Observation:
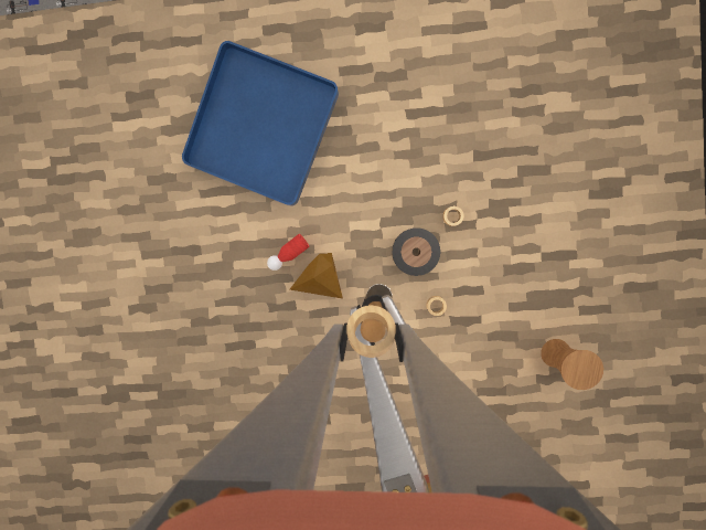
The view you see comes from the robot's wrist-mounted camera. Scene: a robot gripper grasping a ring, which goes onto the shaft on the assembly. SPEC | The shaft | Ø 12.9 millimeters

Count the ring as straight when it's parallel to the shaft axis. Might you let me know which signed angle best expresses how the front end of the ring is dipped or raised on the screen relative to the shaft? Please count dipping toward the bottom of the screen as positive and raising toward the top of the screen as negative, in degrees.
+30°
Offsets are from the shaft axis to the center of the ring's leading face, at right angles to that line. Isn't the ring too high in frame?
Yes
